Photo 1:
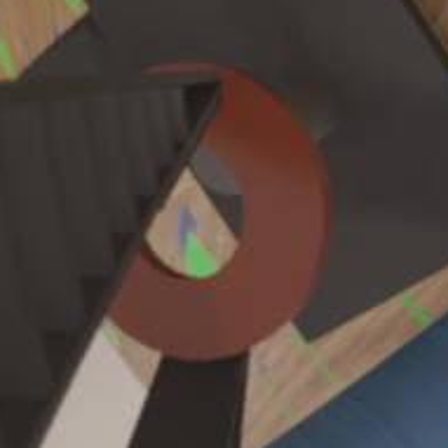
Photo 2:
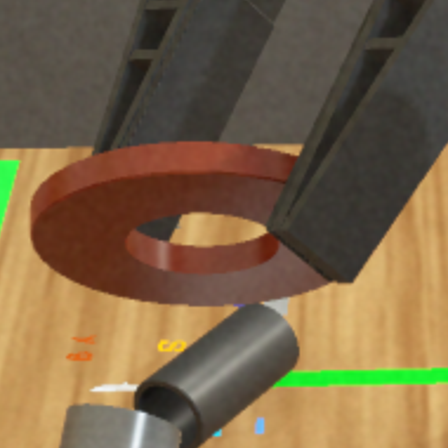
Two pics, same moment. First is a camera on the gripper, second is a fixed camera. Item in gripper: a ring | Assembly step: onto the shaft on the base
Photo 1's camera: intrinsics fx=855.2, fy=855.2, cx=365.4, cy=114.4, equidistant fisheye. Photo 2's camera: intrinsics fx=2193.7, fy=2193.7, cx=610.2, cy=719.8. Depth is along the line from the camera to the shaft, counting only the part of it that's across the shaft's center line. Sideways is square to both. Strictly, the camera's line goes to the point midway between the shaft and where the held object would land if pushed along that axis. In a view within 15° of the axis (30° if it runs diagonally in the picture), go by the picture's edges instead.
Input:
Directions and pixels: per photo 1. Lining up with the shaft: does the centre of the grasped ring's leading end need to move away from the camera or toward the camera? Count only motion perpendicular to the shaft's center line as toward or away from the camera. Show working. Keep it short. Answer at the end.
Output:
Photo 1: leading end at x=196, y=210, shaft at x=226, y=154
Photo 2: leading end at x=203, y=244, shaft at x=124, y=422
Let g be the gap along the axis, d the offset away from photo 1's camera, and s the offset downward in photo 1
s ≈ 5.2 mm
In photo 1 it looks 8.3 mm out along the axis: 0.4 g + 0.91 d - 0.04 s = 8.3
In photo 2 it looks 25.1 mm out along the axis: 0.97 g + 0.21 d + 0.09 s = 25.1
Solving: g = 25.8 mm, d = -2.0 mm
=> Away

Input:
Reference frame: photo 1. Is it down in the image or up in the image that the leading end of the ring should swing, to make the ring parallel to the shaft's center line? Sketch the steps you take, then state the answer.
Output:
Leading end at x=196, y=210
10 mm back along its center line: x=161, y=214
If it were straight, that would be at x=168, y=228
The difference has a component of 15.5 px up in the image
At about 7.1 px/mm, that's 15.5 / 7.1 = 2.2 mm
Its tail end leans asin(2.2 / 10) = 13° that way, so its leading end points down in the image
=> Up
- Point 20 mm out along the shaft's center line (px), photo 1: x=182, y=179
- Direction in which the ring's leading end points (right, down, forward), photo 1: [0.30, 0.04, 0.95]
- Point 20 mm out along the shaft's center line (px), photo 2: x=152, y=276
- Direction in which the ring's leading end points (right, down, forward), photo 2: [0.06, 0.98, -0.18]
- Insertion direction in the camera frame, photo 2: [-0.15, 0.98, -0.14]
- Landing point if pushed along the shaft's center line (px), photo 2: x=167, y=431
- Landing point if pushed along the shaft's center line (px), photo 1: x=251, y=174
